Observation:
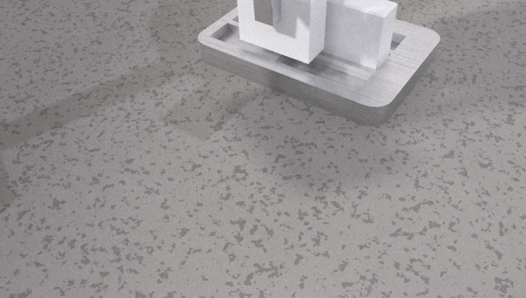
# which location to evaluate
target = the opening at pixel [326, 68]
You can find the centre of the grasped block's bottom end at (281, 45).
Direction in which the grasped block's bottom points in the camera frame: [0.03, 0.71, 0.71]
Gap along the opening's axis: 3 mm
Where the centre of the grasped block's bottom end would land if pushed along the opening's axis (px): (281, 49)
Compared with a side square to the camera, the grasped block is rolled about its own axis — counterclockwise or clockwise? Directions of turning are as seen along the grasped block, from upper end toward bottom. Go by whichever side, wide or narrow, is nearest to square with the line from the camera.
Clockwise
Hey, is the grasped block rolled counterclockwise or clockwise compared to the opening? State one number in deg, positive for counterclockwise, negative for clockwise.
0
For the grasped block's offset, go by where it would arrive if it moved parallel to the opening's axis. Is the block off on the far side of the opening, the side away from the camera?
Yes
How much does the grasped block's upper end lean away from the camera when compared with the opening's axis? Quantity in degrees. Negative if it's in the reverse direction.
-2
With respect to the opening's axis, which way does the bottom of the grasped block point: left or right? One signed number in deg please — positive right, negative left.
1
